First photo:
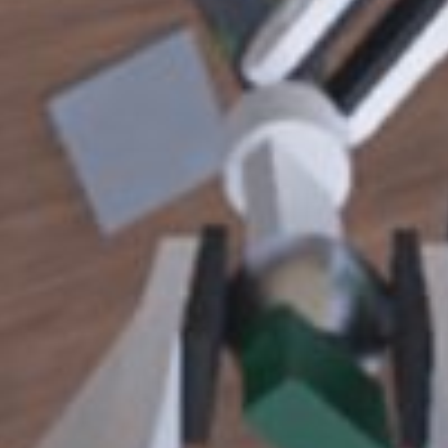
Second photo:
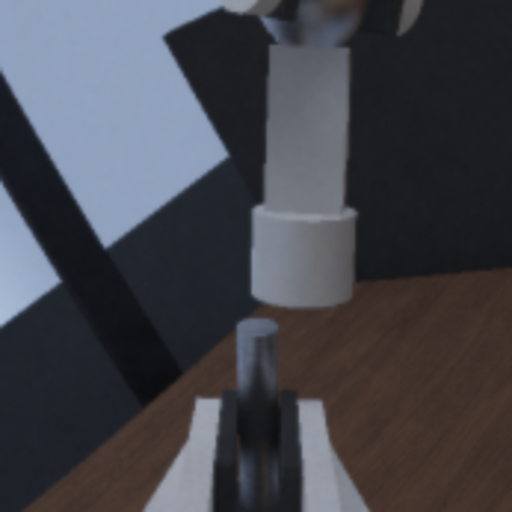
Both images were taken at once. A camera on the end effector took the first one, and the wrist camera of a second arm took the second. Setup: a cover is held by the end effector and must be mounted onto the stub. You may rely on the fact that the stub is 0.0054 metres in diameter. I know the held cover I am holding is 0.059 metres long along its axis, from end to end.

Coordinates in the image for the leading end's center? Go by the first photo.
(282, 133)
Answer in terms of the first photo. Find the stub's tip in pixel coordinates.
(328, 134)
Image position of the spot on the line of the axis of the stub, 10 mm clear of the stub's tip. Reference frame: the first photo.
(347, 161)
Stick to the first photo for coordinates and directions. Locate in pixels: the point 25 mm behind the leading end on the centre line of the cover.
(295, 238)
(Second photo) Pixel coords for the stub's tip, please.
(257, 326)
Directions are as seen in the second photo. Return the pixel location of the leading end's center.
(301, 294)
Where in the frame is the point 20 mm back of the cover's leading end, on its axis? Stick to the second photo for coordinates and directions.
(307, 143)
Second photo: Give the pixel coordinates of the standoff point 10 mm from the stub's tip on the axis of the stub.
(256, 256)
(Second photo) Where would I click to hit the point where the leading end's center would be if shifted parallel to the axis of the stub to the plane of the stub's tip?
(301, 318)
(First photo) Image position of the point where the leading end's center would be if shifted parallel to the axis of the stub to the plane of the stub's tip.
(276, 124)
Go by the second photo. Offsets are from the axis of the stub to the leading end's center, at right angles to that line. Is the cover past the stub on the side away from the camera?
Yes
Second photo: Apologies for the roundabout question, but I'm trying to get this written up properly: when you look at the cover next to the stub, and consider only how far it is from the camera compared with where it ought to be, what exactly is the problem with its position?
It's too far from the camera
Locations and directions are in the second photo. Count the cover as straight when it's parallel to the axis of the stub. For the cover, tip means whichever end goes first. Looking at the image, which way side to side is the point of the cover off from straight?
Left
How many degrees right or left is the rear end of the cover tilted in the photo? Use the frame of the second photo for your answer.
2° right.
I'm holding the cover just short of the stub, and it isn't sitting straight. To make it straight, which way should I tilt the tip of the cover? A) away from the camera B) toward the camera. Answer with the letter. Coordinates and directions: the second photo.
A
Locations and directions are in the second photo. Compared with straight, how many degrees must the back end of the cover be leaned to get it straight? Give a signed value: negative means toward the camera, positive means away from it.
-10°
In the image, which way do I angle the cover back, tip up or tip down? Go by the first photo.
Tip down
